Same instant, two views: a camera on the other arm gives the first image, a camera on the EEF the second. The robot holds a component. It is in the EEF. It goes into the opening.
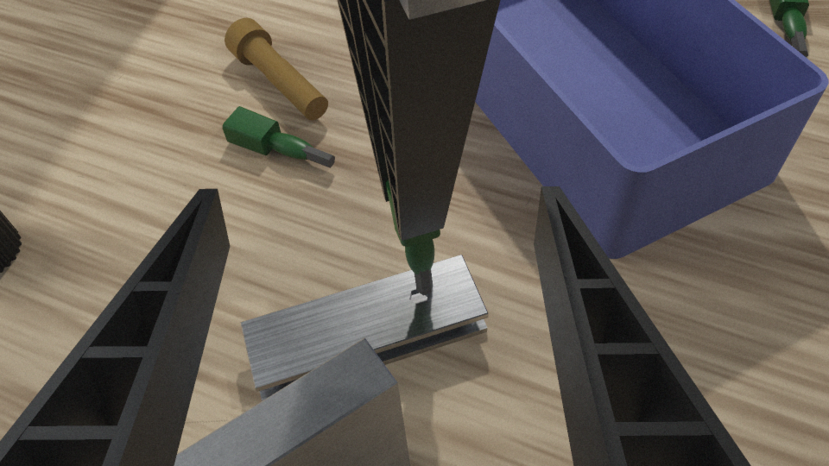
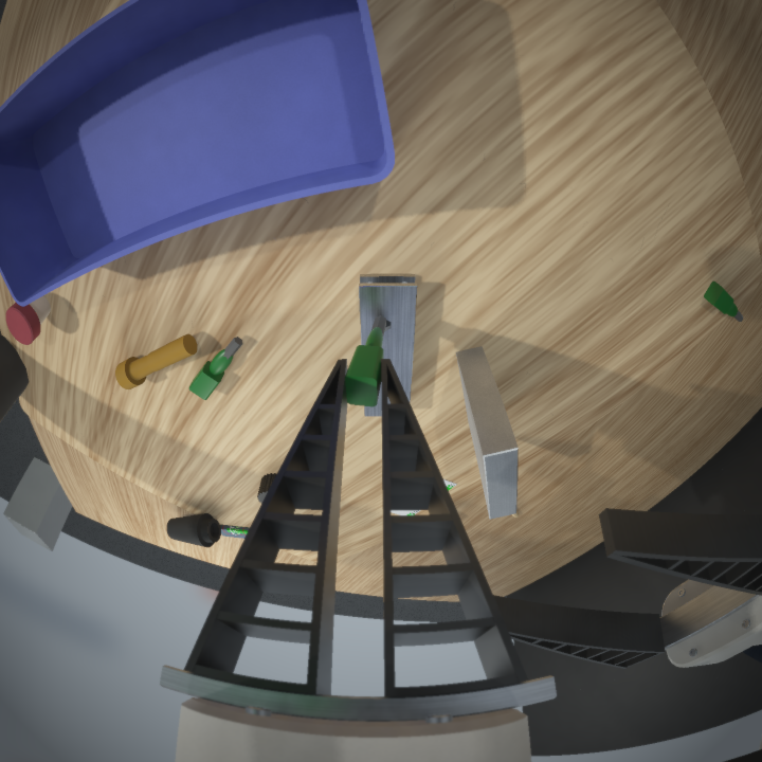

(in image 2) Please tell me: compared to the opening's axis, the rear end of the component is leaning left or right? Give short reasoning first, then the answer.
Tip at (380, 320)
50 mm back along its center line: (363, 383)
If it were straight, that would be at (381, 384)
The difference has a component of 18.4 px left
At about 2.46 px/mm, that's 18.4 / 2.46 = 7.5 mm
Its rear end leans asin(7.5 / 50) = 9° that way, so its tip points right
Answer: left
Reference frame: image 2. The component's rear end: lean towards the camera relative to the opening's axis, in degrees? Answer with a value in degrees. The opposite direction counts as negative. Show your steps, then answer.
Tip at (380, 320)
50 mm back along its center line: (363, 383)
If it were straight, that would be at (381, 384)
The difference has a component of 0.1 px towards the camera
At about 1.87 px/mm, that's 0.1 / 1.87 = 0.1 mm
Its rear end leans asin(0.1 / 50) = 0° that way
Answer: 0
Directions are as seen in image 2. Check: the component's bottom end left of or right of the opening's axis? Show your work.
Tip at (380, 320), opening at (384, 325)
Gap along the axis ≈ 0.6 mm
Pushed straight in, it lands at (380, 320)
Its miss has a component of 3.6 px left
Scale that way ≈ 1.93 px/mm
Offset = 3.6 / 1.93 = 1.9 mm
Answer: left
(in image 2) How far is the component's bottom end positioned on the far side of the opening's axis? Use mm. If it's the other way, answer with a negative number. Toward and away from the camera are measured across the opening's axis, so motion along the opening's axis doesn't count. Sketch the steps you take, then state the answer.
Image 2: tip at (380, 320), opening at (384, 325)
Image 1: tip at (424, 289), opening at (418, 296)
Let g be the gap along the axis, d the offset away from image 2's camera, and s the offset to the right in image 2
s ≈ -1.9 mm
In image 2 it looks -2.5 mm out along the axis: 0.52 g + 0.85 d + 0.01 s = -2.5
In image 1 it looks 2.6 mm out along the axis: 0.5 g - 0.23 d - 0.83 s = 2.6
Solving: g = 0.5 mm, d = -3.3 mm
Answer: -3.3
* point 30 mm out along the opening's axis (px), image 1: (415, 253)
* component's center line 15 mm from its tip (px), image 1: (421, 264)
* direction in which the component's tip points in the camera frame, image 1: [0.09, 0.68, 0.73]
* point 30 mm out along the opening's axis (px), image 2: (385, 359)
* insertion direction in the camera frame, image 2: [-0.01, -0.65, 0.76]
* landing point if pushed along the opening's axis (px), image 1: (425, 289)
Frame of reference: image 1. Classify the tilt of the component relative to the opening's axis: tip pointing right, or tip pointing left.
right
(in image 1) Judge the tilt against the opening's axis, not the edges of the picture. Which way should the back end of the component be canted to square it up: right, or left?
It should be canted right.
